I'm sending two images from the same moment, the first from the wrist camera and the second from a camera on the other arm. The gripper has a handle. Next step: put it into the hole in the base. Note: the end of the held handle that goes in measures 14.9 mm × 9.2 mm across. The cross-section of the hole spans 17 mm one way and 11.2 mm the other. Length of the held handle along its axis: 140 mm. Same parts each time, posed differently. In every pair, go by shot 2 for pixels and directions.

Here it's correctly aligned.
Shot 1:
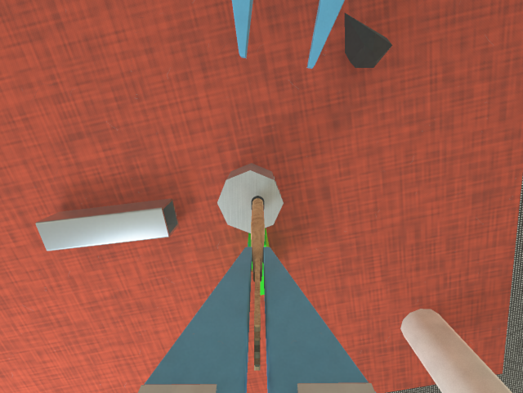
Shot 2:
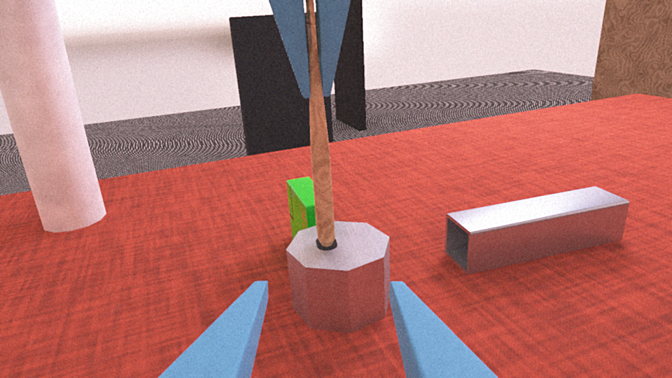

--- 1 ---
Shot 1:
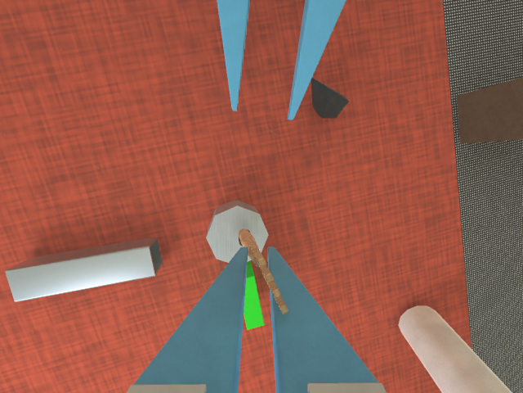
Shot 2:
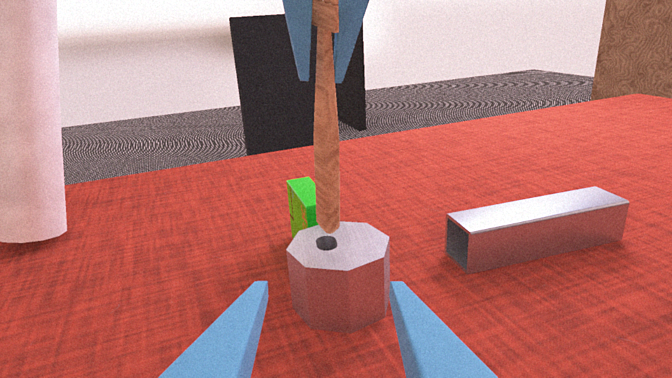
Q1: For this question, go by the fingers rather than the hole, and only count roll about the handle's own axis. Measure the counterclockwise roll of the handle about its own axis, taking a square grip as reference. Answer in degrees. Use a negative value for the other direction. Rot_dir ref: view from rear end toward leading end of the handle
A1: 25
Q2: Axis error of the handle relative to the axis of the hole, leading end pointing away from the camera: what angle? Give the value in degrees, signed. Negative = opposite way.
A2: 11
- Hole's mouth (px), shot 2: [326, 242]
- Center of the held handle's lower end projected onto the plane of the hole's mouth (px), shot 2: [329, 246]

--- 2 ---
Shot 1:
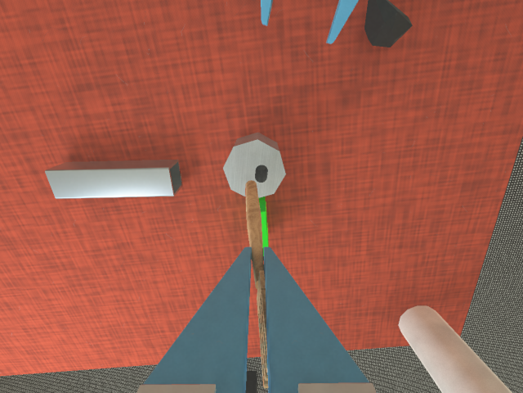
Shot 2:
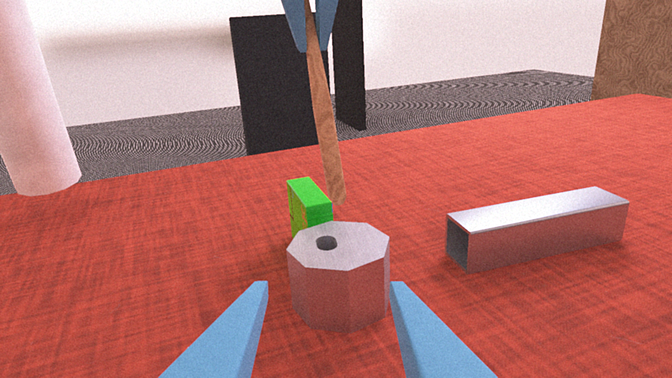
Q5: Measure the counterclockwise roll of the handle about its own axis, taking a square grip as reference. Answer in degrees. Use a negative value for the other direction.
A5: -4
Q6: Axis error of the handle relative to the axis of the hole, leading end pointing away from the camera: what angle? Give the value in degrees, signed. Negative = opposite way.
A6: -4
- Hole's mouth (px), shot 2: [326, 242]
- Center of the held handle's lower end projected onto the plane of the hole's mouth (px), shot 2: [340, 237]

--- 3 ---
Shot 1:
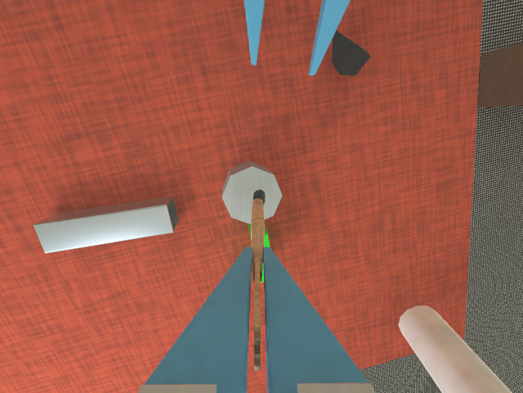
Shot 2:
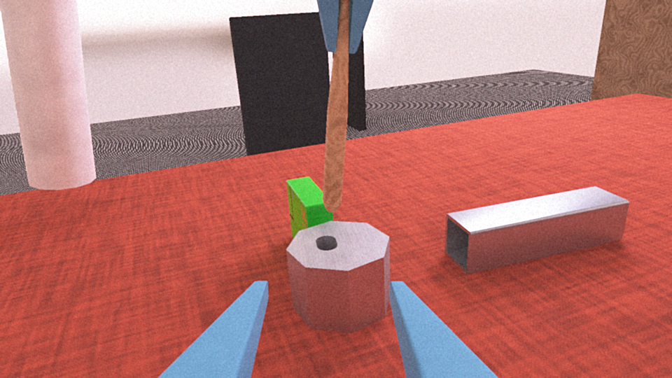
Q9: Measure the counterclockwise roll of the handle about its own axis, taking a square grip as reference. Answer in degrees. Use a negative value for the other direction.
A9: 0
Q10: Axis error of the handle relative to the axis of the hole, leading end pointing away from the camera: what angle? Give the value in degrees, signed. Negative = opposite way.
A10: -1
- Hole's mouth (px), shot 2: [326, 242]
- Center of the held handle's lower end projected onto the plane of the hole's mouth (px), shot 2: [333, 241]

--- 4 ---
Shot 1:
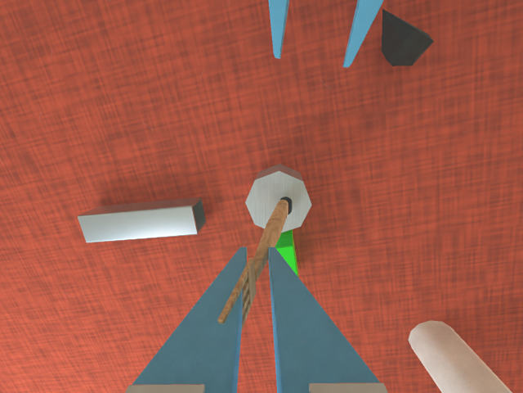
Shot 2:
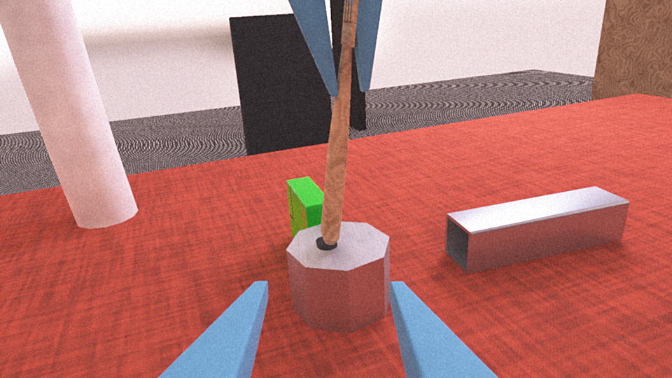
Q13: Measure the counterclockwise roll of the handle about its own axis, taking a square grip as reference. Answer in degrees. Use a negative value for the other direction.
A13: 3
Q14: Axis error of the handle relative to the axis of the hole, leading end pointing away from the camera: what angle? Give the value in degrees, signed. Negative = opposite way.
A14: -1
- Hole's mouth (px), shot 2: [326, 242]
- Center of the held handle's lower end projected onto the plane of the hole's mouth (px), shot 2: [329, 242]
